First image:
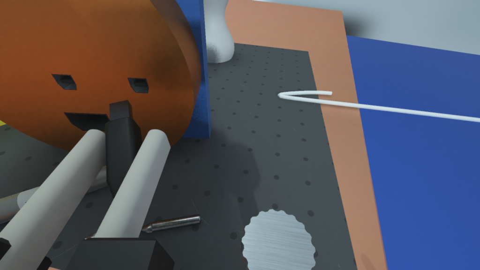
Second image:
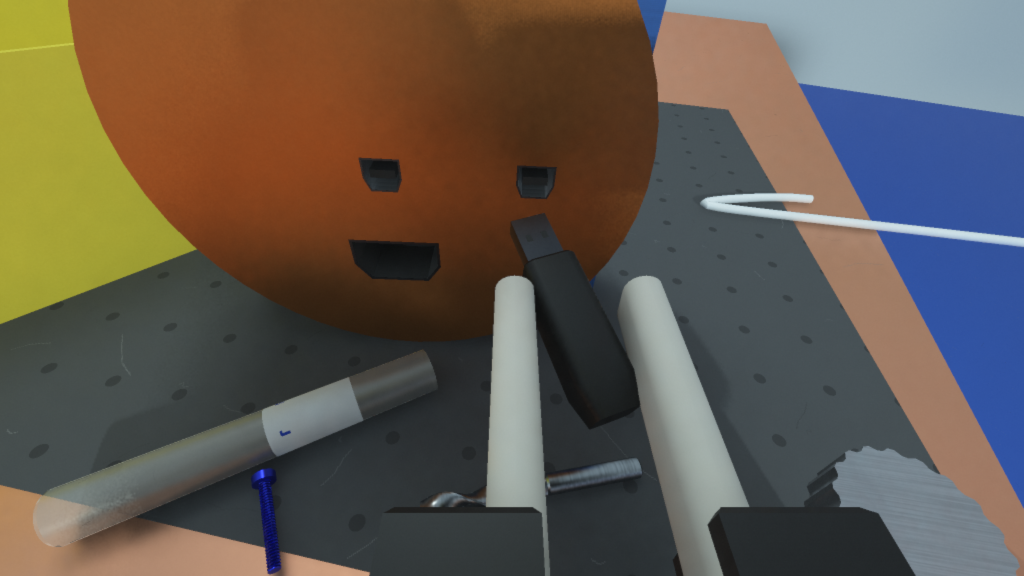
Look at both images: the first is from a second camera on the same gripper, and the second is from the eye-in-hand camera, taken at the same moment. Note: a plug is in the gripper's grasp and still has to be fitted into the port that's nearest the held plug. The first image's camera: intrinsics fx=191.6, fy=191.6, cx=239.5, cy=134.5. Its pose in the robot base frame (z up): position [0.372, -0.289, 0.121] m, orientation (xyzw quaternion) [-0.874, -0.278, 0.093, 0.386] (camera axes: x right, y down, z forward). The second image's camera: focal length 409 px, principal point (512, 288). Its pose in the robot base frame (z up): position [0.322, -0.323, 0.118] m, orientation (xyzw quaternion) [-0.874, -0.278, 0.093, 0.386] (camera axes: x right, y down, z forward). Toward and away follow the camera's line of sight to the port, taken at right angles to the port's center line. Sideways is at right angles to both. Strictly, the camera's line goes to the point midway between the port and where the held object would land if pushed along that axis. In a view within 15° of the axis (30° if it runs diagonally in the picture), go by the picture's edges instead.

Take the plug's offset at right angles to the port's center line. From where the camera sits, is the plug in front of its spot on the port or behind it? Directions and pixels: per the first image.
behind
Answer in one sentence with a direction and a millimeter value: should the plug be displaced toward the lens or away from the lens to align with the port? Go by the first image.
It should be displaced 3.3 mm toward the lens.
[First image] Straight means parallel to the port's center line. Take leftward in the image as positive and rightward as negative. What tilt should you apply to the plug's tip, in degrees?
-26°
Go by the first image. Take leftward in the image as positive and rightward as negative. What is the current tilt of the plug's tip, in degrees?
26°
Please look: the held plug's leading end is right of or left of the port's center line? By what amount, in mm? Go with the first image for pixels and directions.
0.5 mm left
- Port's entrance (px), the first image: (139, 85)
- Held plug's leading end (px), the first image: (122, 106)
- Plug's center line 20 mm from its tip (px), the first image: (124, 141)
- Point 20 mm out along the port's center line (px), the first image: (122, 107)
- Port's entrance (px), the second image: (535, 182)
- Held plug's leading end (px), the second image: (526, 226)
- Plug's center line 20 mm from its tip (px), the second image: (560, 300)
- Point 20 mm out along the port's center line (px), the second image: (539, 228)
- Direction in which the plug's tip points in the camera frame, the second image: [-0.34, -0.83, 0.45]
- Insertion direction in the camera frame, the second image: [0.00, -0.69, 0.73]
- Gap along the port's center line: 16.4 mm
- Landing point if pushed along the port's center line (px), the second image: (524, 189)
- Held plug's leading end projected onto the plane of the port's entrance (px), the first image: (135, 88)
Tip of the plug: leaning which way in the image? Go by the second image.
Left
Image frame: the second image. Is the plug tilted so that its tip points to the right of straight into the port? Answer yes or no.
no
